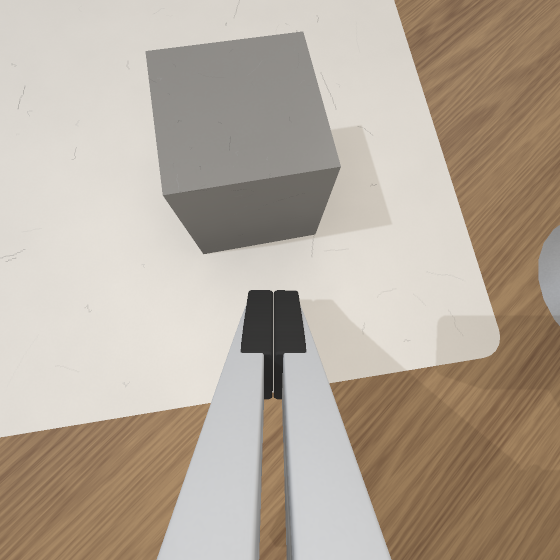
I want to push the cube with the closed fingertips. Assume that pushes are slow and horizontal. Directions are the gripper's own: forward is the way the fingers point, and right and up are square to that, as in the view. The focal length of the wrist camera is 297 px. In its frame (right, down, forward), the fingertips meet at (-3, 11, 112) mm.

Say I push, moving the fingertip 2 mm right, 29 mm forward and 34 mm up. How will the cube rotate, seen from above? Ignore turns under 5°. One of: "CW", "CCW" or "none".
CCW
